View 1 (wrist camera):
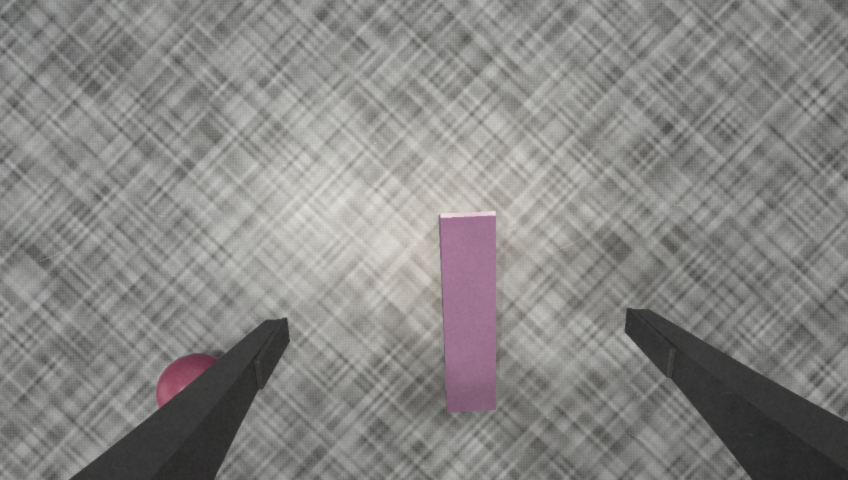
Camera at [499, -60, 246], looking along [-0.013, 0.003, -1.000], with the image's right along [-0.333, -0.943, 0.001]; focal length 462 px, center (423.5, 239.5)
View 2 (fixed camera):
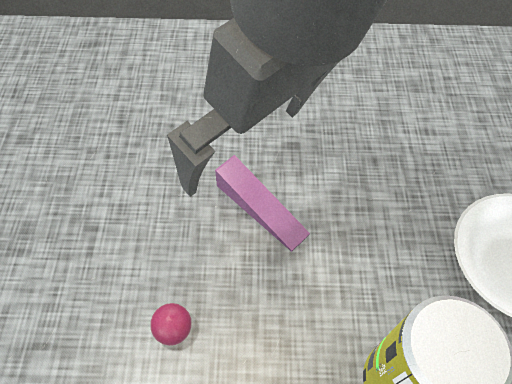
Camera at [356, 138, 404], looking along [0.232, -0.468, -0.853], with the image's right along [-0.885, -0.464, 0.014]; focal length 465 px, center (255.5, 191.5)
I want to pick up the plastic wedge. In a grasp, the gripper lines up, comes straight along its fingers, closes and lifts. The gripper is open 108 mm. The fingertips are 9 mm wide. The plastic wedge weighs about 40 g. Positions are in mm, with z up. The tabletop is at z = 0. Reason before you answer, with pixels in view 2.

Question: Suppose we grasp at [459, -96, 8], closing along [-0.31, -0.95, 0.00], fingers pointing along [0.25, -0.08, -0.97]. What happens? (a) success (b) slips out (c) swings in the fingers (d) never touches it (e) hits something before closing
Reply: Open fingertips: [228, 214] and [303, 151]
Their height above the table: 8 mm
Way in: clear.
The fingers overlap it by 13 mm from their tips.
Width at the pads: 25 mm
Once gripped, the pads press on it head-on.
Weight: about 40 g
Center of mass: [251, 195]
The pads can hold that.
Answer: a
